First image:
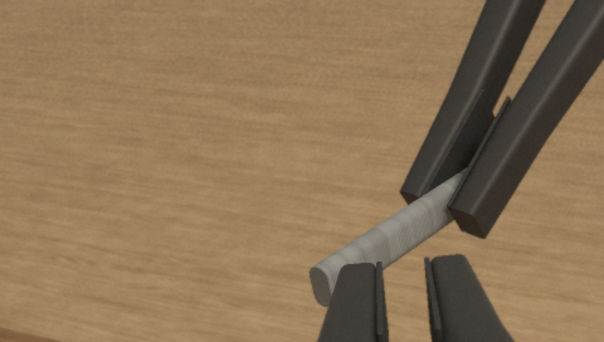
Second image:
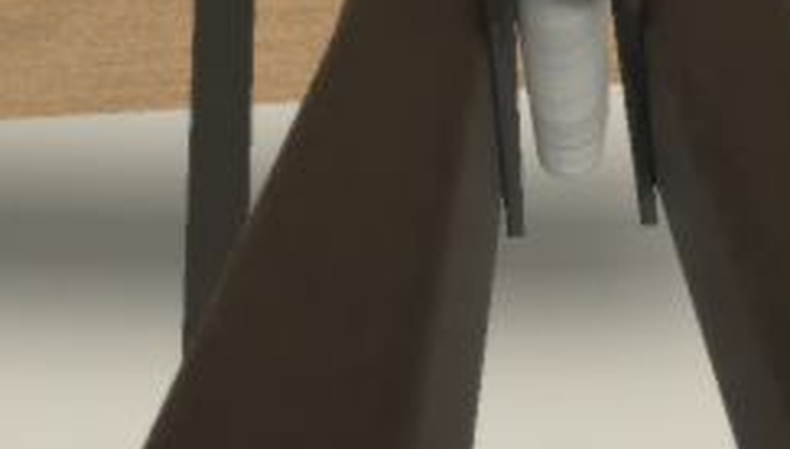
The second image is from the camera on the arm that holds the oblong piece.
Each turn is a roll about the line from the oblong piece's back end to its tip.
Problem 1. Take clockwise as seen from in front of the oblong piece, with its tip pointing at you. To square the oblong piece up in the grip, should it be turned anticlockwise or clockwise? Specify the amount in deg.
Clockwise, 14°
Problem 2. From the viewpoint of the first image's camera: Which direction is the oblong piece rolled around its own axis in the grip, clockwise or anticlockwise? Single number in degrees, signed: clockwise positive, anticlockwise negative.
-14
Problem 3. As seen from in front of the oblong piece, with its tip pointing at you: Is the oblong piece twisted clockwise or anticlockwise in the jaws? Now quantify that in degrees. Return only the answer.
Anticlockwise, 14°
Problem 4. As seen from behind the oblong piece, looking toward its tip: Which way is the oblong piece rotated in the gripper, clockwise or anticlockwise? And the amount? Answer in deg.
Clockwise, 14°
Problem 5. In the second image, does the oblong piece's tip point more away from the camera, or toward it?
Away
